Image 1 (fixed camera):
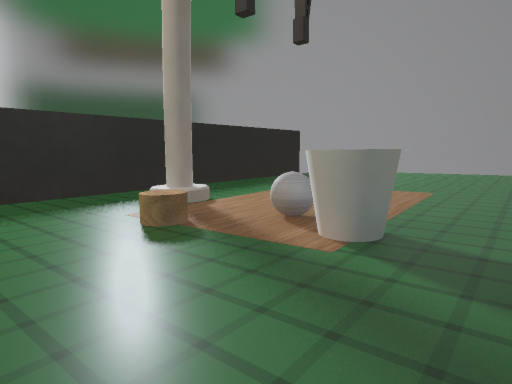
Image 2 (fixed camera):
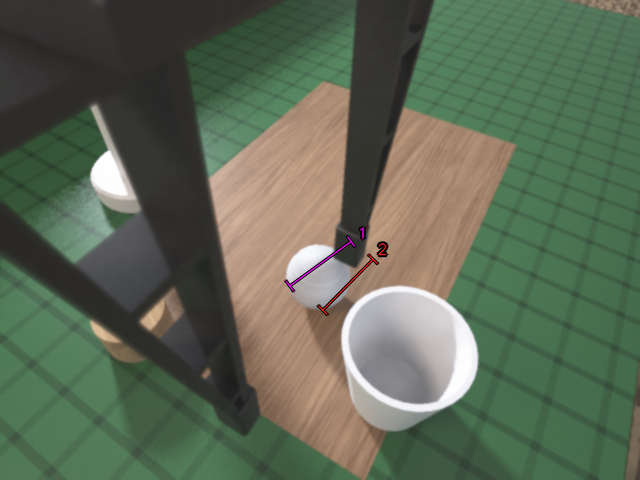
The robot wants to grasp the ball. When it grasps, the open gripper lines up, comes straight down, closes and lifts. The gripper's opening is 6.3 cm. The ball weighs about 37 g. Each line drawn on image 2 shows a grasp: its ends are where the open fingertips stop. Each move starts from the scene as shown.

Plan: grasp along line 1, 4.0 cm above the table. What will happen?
It slips out of the fingers as they lift.

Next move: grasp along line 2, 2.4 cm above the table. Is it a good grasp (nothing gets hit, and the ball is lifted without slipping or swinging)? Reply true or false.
false
